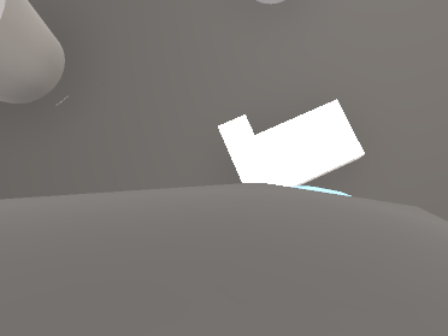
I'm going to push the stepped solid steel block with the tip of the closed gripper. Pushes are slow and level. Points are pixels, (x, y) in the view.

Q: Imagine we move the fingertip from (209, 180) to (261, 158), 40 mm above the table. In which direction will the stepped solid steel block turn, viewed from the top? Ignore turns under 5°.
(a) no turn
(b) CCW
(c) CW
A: a
